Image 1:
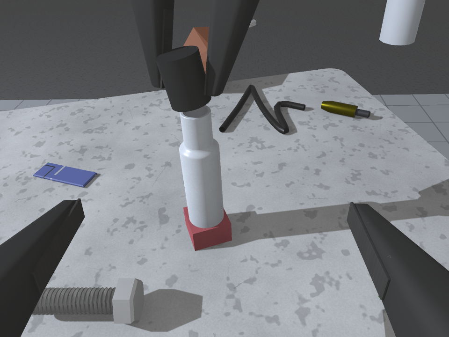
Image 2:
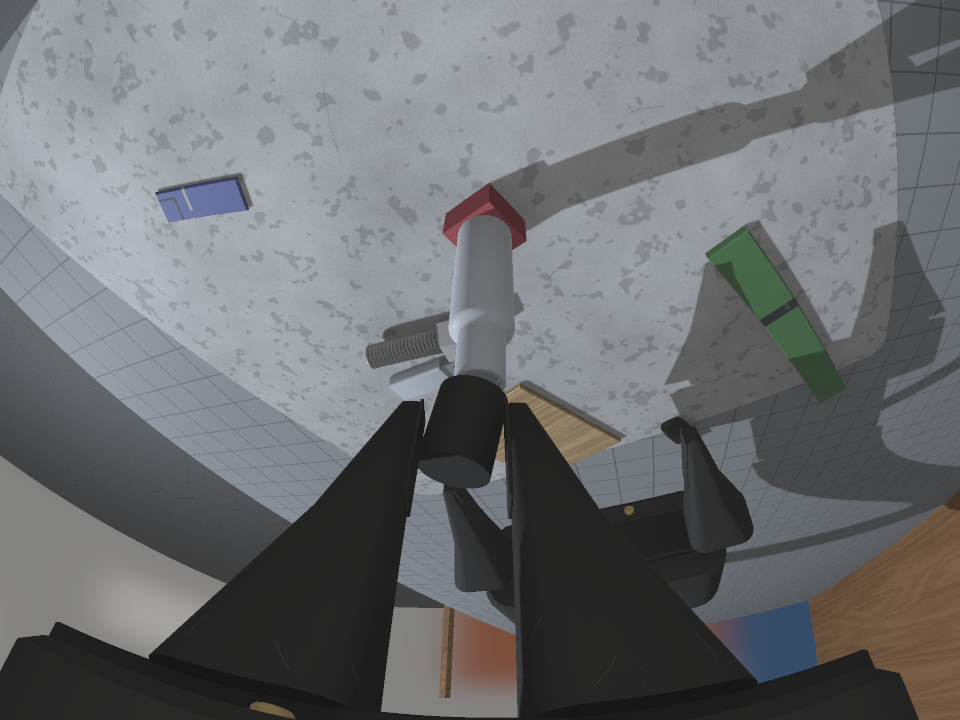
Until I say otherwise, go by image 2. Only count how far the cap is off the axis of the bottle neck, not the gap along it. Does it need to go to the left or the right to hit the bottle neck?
right

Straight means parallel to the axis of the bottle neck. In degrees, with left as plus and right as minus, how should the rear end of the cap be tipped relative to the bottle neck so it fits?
-11°

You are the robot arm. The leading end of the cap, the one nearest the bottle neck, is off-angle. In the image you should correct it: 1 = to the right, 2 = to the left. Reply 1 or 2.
2
